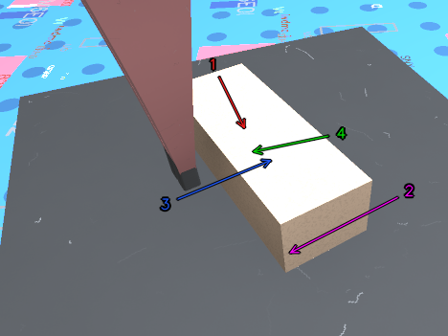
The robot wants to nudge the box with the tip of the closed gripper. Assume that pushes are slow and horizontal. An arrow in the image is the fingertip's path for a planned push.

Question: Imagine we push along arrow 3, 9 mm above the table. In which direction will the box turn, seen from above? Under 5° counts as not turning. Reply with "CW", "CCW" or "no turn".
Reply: no turn
